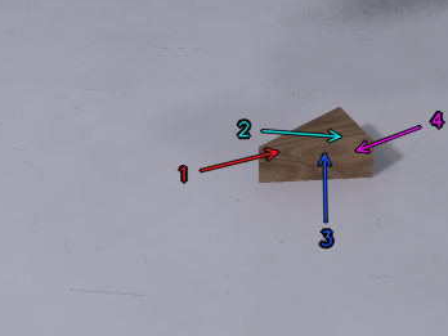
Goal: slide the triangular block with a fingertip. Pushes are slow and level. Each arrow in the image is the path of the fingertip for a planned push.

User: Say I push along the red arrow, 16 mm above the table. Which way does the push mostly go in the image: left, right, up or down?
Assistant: right

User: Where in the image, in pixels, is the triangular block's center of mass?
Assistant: (323, 149)

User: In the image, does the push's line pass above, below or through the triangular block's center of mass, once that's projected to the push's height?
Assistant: Through it

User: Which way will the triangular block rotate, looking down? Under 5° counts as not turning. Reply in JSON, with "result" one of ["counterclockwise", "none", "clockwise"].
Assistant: {"result": "none"}
